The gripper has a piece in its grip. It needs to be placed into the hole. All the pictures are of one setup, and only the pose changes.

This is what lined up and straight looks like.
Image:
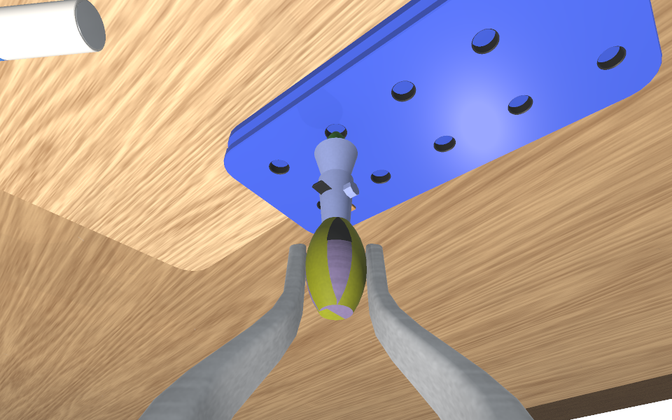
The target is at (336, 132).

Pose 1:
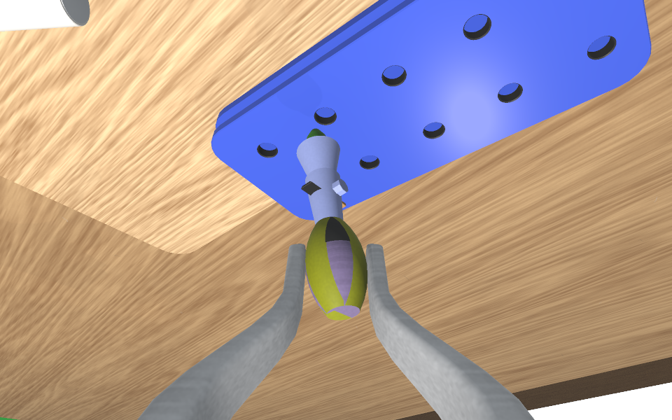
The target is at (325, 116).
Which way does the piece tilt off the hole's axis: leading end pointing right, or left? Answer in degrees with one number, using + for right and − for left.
-8
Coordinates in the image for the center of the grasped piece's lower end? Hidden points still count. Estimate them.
(315, 132)
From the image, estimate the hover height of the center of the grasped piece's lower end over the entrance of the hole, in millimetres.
5.0

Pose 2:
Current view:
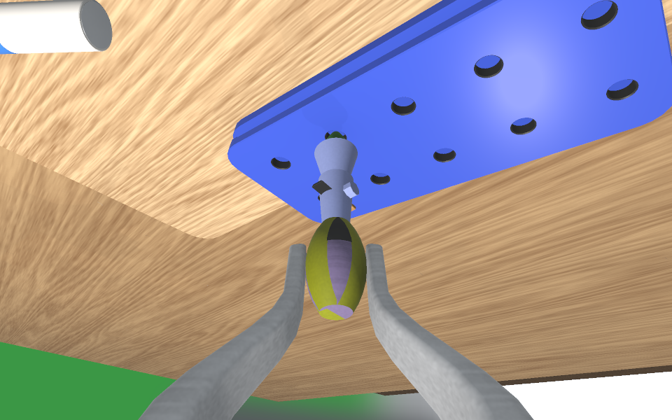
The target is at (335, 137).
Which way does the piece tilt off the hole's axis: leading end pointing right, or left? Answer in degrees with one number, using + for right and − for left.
-5
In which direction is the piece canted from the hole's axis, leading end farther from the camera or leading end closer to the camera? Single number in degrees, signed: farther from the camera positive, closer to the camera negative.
8
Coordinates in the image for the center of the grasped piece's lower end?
(336, 134)
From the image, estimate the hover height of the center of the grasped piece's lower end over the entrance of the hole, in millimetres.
0.4

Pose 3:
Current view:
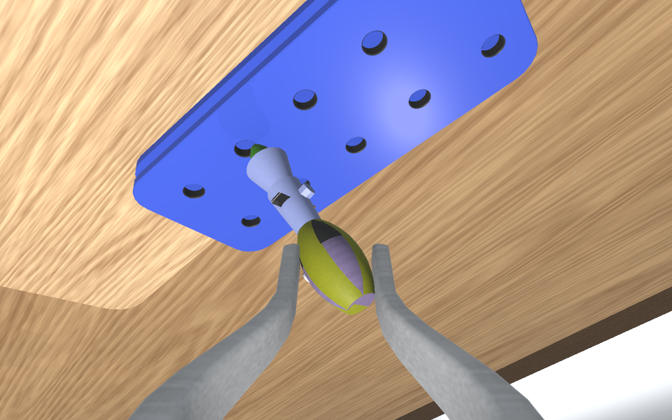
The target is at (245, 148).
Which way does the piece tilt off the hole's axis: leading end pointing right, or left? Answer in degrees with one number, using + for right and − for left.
-19
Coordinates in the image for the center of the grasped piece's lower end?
(255, 147)
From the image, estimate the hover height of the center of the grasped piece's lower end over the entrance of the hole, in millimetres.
1.9

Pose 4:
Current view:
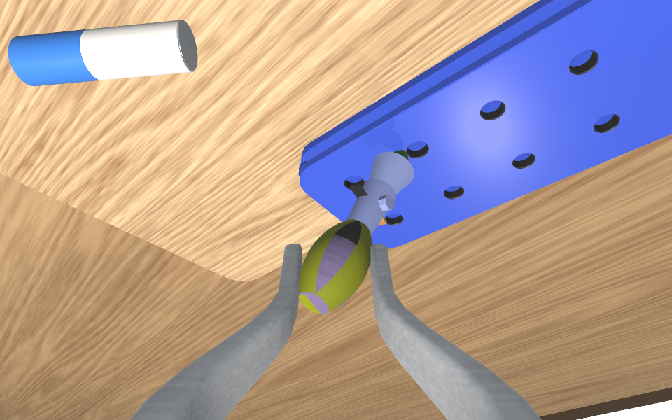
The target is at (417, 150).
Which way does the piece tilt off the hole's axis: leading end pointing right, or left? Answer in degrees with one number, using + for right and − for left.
23
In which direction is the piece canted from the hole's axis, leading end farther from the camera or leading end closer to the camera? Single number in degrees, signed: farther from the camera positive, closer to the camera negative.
12
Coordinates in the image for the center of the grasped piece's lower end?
(402, 153)
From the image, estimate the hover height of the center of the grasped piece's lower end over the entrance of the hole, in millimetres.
1.7

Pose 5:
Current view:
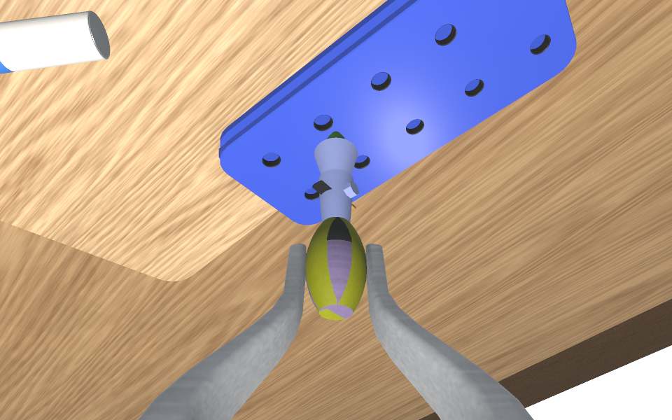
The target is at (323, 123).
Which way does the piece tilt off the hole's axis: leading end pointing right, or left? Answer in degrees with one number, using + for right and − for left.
10
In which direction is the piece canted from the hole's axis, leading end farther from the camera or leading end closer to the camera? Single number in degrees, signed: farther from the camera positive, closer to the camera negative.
-1
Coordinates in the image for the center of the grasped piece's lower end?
(336, 134)
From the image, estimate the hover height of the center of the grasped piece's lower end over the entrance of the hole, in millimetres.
20.5

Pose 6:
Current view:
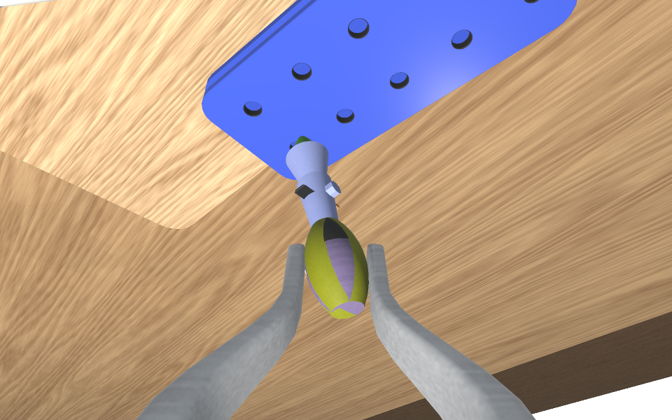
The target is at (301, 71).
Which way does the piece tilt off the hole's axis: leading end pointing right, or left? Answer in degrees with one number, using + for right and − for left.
-10
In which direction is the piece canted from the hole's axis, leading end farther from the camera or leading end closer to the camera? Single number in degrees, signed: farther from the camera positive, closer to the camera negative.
2
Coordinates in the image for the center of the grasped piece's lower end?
(302, 139)
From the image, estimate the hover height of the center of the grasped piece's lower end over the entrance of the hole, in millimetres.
33.8

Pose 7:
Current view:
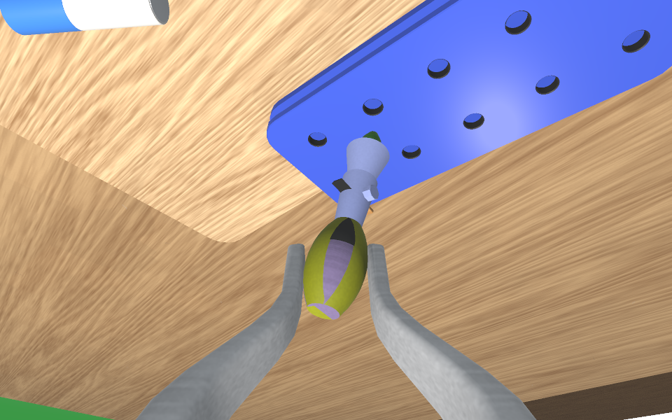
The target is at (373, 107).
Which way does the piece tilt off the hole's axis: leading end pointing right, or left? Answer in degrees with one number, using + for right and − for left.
11
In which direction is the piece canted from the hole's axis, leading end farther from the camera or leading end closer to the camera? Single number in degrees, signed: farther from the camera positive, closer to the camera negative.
0
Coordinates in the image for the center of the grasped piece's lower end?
(373, 134)
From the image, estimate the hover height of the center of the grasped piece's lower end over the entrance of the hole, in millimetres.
18.9
